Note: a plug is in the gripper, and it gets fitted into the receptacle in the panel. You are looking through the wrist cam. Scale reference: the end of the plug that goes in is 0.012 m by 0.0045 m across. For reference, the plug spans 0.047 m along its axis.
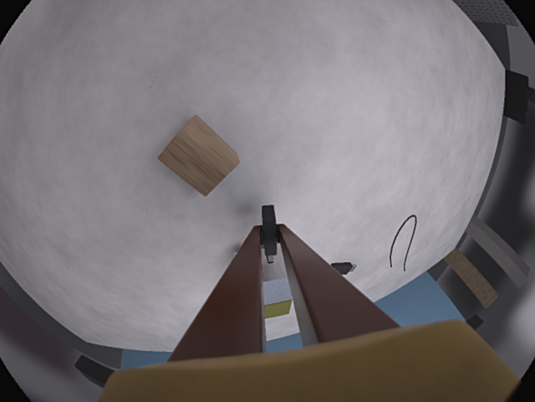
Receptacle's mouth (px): [269, 258]
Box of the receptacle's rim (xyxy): [264, 252, 274, 263]
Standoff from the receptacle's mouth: 7.5 mm

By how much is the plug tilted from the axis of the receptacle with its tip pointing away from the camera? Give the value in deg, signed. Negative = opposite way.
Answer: +6.4
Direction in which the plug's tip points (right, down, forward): [0.04, 0.79, 0.61]

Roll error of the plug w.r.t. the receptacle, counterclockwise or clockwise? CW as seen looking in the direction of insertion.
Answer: Clockwise

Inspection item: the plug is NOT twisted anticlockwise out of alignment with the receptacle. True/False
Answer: True
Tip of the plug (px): [270, 255]
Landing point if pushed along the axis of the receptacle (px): [270, 261]

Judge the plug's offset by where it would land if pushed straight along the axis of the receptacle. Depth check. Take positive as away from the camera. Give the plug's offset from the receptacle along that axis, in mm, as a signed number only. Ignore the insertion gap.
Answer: -4.3

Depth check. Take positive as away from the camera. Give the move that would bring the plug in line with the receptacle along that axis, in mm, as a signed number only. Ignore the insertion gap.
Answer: +4.3
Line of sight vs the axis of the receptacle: 41.8°
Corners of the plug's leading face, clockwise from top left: [267, 250], [272, 250], [273, 261], [268, 262]
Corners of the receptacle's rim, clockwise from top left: [264, 253], [270, 252], [274, 262], [268, 263]
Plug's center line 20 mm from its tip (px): [269, 240]
